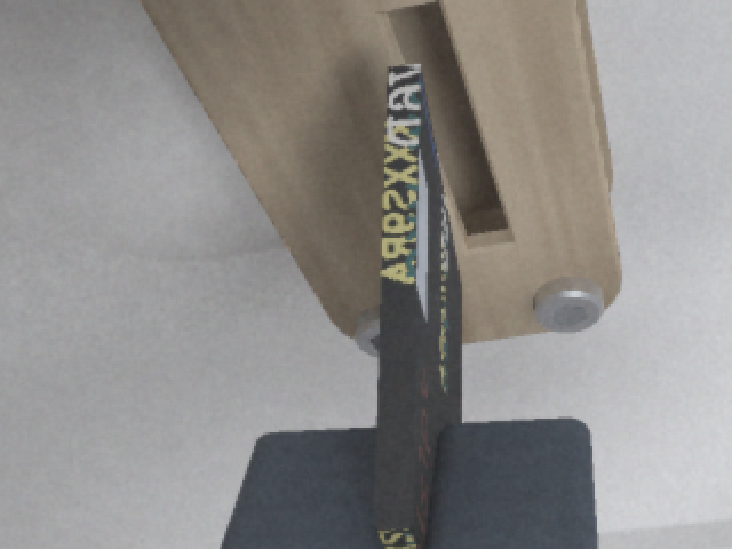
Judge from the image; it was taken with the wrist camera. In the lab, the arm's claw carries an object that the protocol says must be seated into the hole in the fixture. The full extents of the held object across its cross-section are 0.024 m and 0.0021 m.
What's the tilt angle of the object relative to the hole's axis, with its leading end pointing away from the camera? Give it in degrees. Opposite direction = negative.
-2.6

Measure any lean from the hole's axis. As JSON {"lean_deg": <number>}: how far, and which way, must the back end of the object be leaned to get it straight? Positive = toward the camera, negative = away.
{"lean_deg": 2.6}

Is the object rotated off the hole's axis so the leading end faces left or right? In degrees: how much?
0.8° right

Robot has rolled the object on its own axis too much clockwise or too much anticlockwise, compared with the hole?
clockwise

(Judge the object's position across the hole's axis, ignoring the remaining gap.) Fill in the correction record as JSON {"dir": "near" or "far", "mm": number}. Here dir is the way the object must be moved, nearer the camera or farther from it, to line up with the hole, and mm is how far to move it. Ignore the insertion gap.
{"dir": "far", "mm": 4}

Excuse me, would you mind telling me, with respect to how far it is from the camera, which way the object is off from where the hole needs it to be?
Too near the camera

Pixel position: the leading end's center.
(429, 188)

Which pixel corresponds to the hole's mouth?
(455, 145)

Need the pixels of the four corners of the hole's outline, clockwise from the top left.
(380, 16), (439, 4), (513, 245), (467, 252)

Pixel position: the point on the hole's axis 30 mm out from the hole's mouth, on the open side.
(460, 478)

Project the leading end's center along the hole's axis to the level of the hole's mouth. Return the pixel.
(429, 106)
